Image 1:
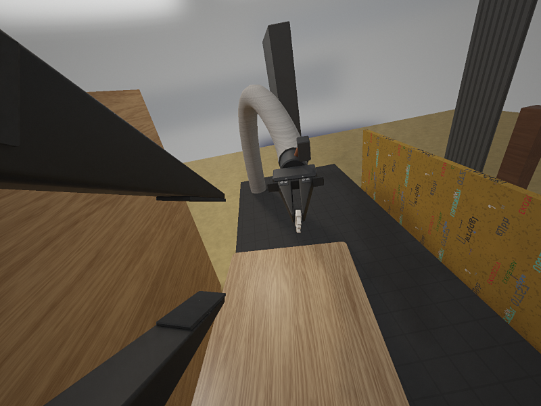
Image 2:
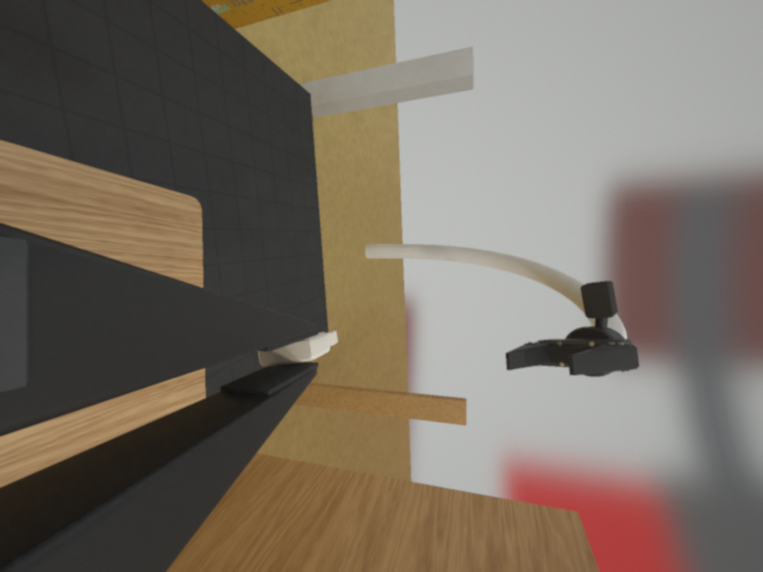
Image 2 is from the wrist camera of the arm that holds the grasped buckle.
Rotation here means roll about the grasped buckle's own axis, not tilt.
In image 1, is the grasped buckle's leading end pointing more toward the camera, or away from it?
toward
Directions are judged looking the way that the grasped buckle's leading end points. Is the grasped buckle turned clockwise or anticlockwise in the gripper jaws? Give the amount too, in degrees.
anticlockwise, 10°
